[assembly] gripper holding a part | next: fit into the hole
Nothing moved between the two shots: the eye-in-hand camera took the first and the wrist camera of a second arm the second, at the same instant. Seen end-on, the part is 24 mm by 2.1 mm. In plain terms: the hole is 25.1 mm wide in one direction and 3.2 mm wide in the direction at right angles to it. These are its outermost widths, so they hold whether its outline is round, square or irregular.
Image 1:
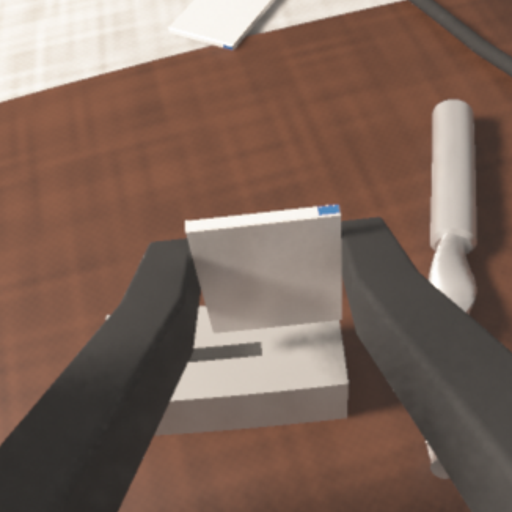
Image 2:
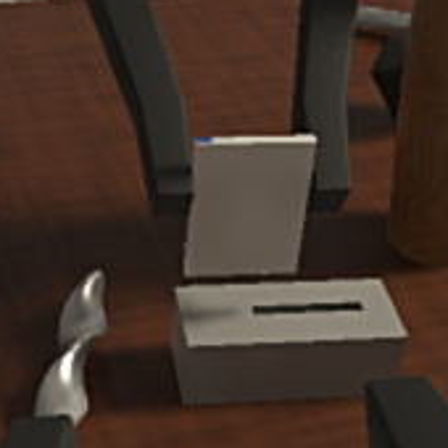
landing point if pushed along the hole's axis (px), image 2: [235, 309]
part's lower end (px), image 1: [276, 322]
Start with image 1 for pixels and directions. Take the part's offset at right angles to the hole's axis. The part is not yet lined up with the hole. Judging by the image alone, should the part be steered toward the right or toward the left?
Toward the left
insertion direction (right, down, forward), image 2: [-0.04, 0.78, 0.63]
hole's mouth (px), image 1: [199, 354]
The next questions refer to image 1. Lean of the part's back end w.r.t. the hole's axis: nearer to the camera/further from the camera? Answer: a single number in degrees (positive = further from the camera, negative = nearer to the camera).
0
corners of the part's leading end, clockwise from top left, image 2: [184, 271], [293, 267], [295, 272], [185, 276]
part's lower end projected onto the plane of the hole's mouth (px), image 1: [280, 348]
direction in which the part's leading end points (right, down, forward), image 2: [-0.04, 0.78, 0.63]
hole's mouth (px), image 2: [307, 308]
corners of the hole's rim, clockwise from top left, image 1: [137, 352], [261, 341], [262, 355], [137, 366]
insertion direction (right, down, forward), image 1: [0.13, 0.65, 0.75]
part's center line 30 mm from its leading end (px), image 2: [254, 148]
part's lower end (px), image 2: [240, 272]
